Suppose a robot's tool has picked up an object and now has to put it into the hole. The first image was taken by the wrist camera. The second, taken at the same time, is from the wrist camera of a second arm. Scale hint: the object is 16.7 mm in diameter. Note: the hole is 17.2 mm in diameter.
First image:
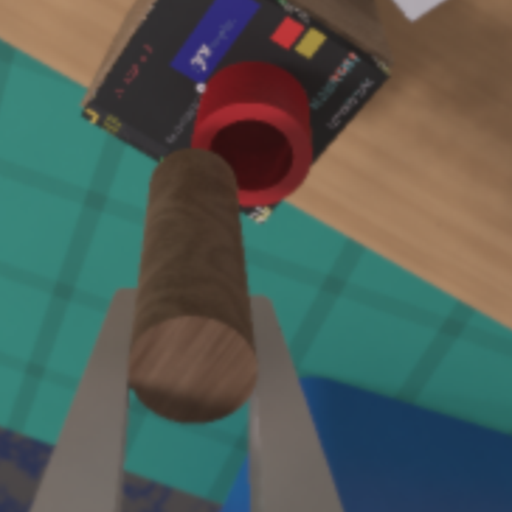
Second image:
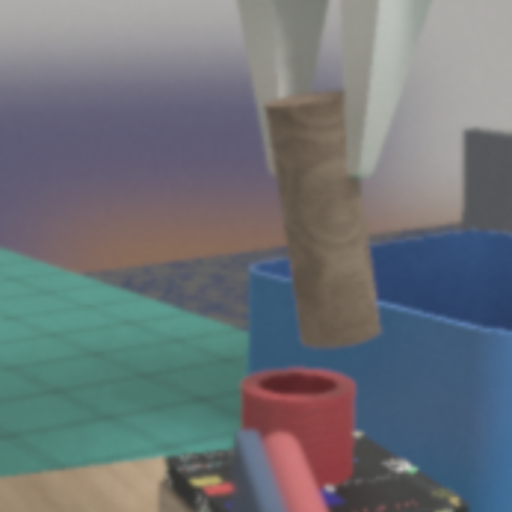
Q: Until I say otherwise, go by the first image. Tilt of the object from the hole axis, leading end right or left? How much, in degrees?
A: left, 5°

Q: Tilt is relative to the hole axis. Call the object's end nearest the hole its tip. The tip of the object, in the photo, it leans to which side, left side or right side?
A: left

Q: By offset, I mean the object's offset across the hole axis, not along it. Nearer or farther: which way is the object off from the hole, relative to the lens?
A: Farther

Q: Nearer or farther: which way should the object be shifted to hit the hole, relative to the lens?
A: Nearer

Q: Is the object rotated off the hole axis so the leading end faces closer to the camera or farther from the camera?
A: farther
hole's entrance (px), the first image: x=250, y=156
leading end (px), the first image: x=193, y=188
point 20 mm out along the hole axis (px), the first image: x=246, y=215
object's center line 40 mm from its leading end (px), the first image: x=192, y=322
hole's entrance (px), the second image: x=297, y=384
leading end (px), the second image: x=340, y=334
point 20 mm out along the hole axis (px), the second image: x=298, y=292
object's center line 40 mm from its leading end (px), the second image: x=312, y=146
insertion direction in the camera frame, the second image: [0.03, 0.98, 0.22]
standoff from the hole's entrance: 12.4 mm
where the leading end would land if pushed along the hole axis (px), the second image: x=339, y=392
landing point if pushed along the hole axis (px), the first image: x=199, y=153
